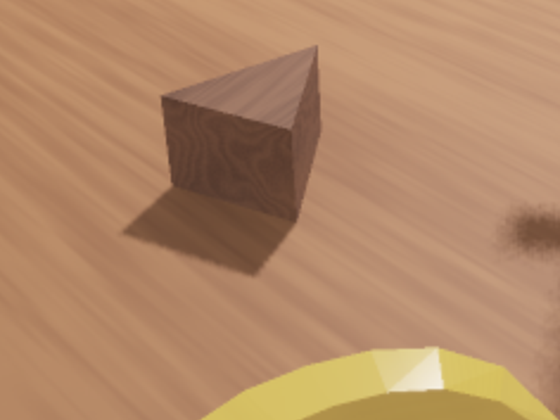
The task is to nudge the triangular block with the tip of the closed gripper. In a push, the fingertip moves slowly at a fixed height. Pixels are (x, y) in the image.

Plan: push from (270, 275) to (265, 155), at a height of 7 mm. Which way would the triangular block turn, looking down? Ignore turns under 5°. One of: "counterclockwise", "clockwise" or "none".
counterclockwise
